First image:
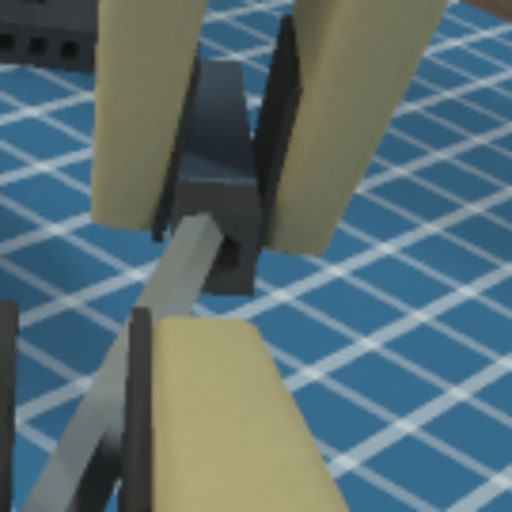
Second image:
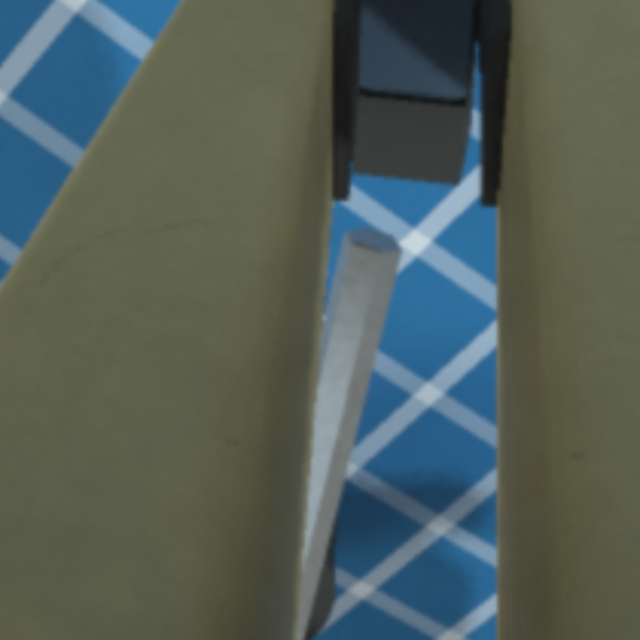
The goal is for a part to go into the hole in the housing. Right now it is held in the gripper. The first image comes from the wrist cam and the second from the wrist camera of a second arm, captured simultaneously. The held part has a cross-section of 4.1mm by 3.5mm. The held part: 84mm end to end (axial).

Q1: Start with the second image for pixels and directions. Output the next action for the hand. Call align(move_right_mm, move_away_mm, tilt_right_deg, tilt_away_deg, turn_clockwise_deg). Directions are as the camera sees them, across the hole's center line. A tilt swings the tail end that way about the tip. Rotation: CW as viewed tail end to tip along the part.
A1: align(2.3, 3.8, 10, 14, -23)
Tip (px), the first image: (198, 236)
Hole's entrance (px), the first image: (215, 254)
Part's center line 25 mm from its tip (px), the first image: (161, 312)
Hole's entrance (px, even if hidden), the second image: (414, 149)
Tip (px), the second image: (374, 237)
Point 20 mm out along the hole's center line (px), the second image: (400, 378)
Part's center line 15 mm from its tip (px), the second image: (327, 430)
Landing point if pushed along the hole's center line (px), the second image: (376, 178)
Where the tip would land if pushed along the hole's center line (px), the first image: (196, 210)
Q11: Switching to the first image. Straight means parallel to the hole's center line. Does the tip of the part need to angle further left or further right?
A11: Further left
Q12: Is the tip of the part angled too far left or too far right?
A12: Too far right
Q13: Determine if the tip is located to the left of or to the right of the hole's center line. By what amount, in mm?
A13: 1 mm left
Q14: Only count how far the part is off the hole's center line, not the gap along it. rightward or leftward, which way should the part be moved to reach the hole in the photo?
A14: rightward
